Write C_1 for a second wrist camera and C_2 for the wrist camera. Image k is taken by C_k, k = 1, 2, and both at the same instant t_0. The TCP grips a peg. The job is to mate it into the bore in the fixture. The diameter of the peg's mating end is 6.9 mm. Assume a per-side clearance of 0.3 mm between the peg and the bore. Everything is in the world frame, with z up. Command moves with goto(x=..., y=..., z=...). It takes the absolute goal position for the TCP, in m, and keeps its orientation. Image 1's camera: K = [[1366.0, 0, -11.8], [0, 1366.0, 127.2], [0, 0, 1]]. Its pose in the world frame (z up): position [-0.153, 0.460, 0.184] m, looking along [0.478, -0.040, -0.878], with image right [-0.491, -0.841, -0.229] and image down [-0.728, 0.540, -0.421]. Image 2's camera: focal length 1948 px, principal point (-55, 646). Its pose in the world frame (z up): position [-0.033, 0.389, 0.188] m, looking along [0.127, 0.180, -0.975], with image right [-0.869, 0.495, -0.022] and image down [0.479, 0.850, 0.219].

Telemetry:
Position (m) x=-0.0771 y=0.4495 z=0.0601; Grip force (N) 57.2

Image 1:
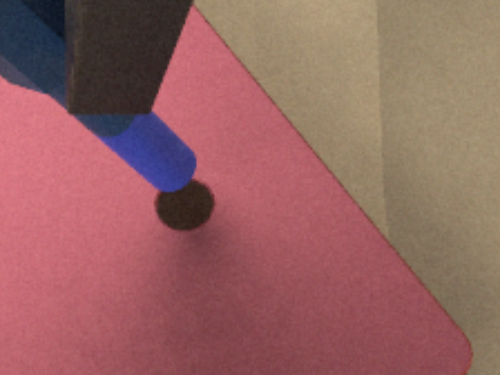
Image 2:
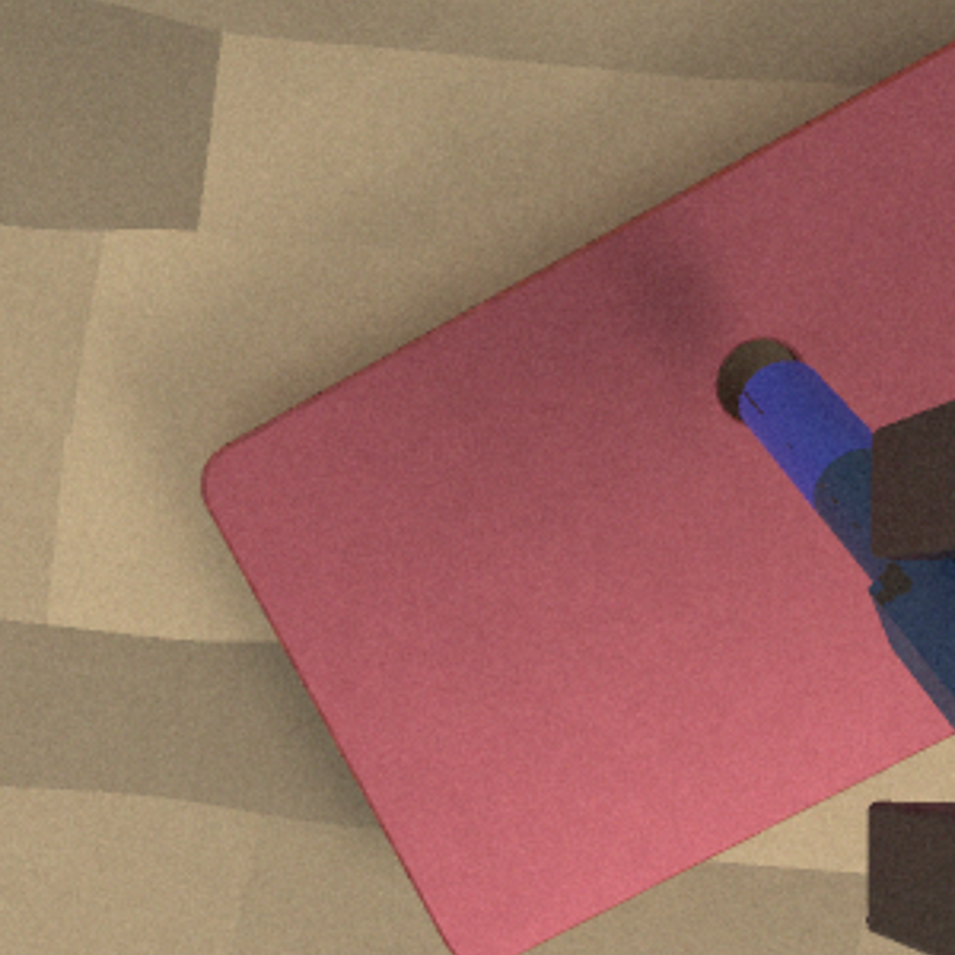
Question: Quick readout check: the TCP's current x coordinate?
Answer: -0.0771 m

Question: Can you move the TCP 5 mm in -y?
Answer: goto(x=-0.0771, y=0.4445, z=0.0601)
